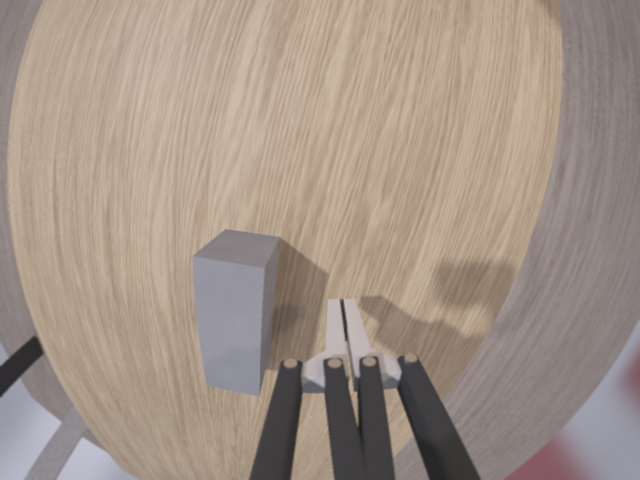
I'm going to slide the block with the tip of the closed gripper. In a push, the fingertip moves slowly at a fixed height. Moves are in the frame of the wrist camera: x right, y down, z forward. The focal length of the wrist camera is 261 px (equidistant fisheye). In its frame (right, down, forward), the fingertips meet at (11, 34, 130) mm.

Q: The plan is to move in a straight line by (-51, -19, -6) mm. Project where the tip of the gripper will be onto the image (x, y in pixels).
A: (239, 270)

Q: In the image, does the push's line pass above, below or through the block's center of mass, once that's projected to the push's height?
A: Above it

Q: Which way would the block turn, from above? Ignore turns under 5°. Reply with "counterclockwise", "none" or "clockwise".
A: counterclockwise
